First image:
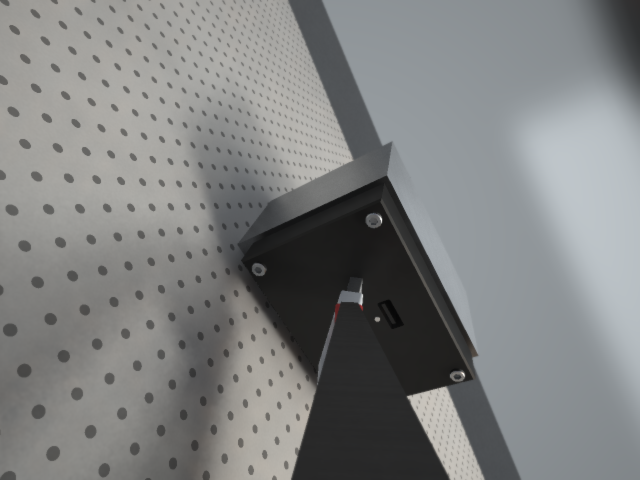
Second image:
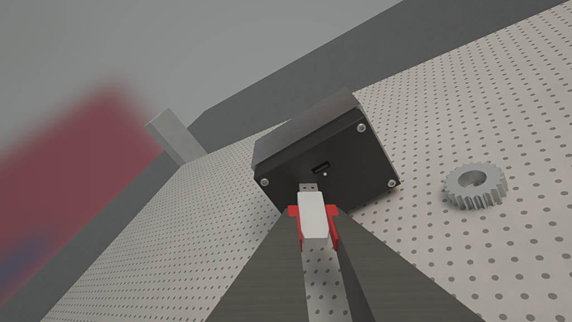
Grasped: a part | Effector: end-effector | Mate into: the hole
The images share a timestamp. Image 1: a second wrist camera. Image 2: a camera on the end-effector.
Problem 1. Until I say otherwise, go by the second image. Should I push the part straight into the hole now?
No. Turn the part 31° counterclockwise, as seen from its back end. Move the part 0.011 m right and 0.012 m towards the camera. Then guide it straight in.
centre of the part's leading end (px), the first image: (355, 291)
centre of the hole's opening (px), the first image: (390, 314)
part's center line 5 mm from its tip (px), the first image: (353, 298)
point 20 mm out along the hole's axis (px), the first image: (388, 350)
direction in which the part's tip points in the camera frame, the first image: [0.21, -0.44, 0.88]
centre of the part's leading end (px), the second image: (307, 186)
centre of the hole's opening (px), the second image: (321, 167)
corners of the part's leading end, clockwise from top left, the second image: (299, 183), (316, 183), (316, 188), (299, 188)
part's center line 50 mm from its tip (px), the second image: (315, 237)
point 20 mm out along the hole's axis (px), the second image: (325, 183)
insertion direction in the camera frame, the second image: [-0.02, -0.46, 0.89]
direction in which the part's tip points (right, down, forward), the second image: [-0.01, -0.48, 0.88]
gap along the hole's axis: 0.000 m
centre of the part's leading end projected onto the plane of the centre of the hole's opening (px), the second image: (307, 185)
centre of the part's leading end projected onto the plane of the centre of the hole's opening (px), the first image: (355, 290)
